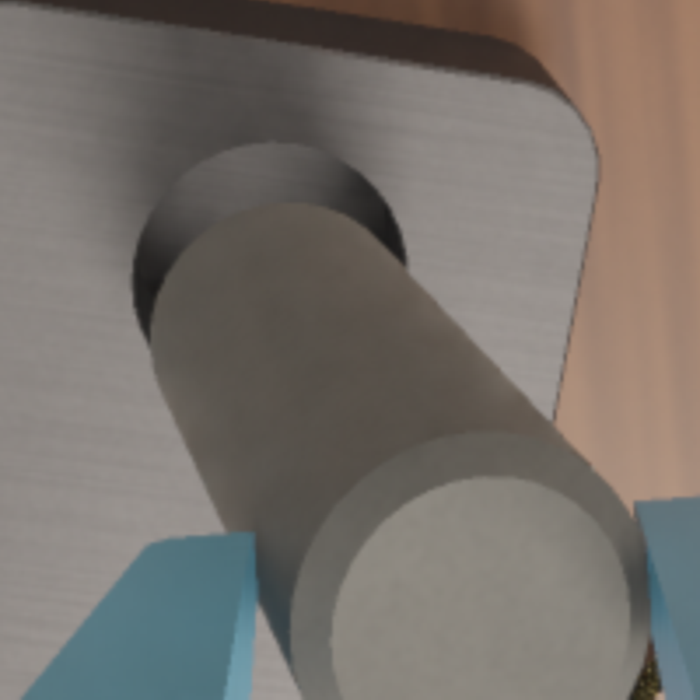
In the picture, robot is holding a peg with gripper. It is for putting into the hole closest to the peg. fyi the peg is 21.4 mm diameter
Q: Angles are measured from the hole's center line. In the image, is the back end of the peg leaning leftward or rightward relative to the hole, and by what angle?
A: Rightward, 6°
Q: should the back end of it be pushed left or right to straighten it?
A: left
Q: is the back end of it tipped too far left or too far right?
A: right
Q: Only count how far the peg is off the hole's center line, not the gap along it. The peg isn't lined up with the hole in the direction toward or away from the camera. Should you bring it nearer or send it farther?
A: Nearer
